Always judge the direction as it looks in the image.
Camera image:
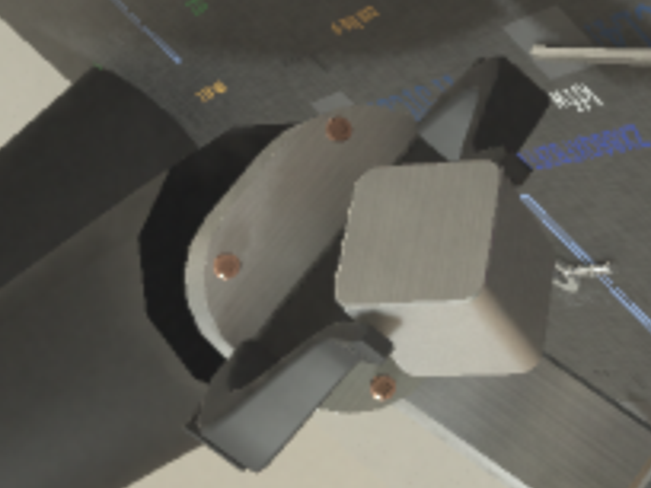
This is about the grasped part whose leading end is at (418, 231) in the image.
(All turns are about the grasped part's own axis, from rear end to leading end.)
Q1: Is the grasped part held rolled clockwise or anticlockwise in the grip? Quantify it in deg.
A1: anticlockwise, 31°
